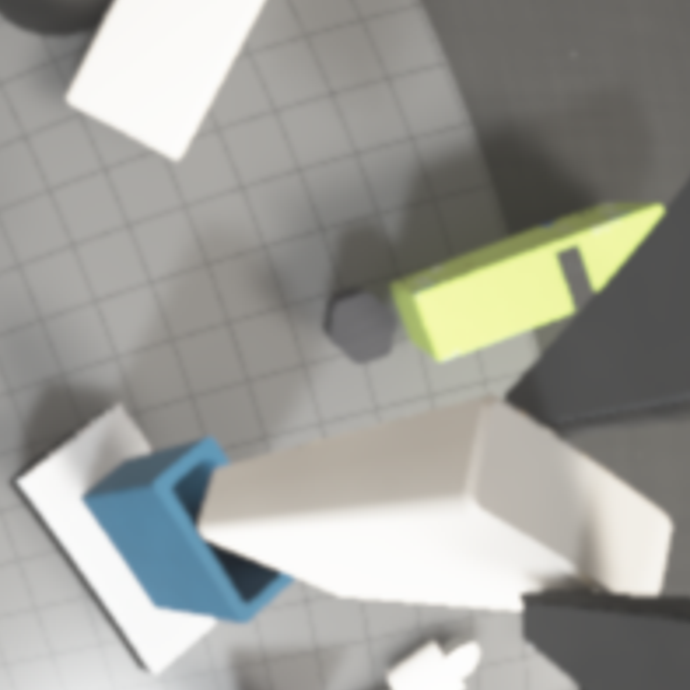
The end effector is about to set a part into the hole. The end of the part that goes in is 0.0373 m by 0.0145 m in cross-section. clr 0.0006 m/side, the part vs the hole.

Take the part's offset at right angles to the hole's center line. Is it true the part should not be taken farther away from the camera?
No
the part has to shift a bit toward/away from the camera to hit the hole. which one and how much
away, 16 mm
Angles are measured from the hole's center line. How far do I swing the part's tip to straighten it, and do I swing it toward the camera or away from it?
5.2°, toward the camera
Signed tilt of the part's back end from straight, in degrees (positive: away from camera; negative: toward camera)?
-5.2°
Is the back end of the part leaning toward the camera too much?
Yes
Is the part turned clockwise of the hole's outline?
No.
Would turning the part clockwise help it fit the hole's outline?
Yes.
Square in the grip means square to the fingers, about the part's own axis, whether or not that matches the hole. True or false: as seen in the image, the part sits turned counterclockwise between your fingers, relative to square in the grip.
False
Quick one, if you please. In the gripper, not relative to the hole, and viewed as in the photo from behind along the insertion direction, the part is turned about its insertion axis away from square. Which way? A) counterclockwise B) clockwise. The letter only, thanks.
B
